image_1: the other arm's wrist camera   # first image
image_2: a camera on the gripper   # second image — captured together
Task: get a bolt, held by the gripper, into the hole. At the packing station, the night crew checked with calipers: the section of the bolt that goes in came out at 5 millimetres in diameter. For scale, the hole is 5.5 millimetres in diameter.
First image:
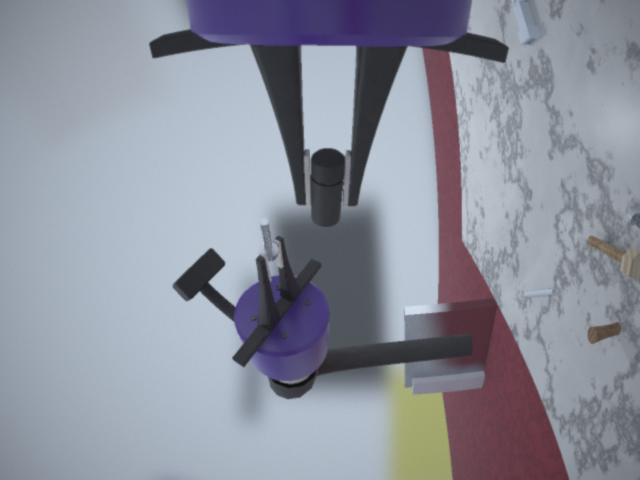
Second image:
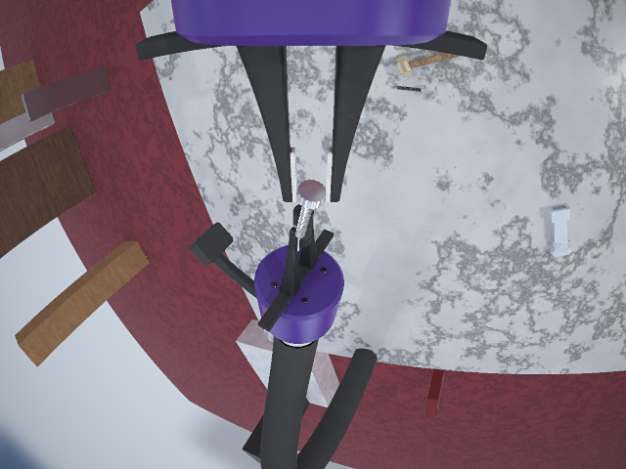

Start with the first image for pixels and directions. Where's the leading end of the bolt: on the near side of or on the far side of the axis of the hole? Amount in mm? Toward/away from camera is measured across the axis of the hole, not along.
20.1 mm to the far side

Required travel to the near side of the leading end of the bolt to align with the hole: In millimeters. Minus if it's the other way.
20.1
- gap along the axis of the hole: 20.7 mm
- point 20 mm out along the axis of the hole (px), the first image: x=324, y=246
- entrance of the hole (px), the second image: x=303, y=210

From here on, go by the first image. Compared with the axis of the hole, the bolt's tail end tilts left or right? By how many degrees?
1.5° left

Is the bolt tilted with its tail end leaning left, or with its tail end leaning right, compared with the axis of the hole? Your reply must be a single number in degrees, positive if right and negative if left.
-1.5
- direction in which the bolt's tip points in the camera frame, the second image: [-0.18, 0.51, 0.84]

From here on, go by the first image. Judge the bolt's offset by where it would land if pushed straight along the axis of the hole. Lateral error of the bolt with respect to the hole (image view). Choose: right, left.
Left

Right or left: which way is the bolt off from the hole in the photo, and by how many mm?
Left, 29.4 mm
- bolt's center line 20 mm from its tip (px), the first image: x=267, y=240
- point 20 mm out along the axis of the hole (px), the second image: x=304, y=187
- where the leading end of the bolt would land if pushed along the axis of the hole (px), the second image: x=299, y=257

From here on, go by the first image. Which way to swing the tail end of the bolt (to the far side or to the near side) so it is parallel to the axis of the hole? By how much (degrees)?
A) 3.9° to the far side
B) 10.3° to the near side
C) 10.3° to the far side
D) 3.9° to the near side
B

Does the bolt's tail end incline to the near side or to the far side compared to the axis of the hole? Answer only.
far side
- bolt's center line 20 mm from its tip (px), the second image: x=306, y=211
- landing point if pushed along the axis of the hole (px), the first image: x=259, y=191
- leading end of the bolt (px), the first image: x=264, y=221
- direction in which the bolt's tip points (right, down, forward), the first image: [0.07, -0.51, -0.86]
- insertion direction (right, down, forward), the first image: [0.02, -0.66, -0.75]
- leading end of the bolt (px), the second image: x=300, y=234
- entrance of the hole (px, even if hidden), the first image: x=325, y=217
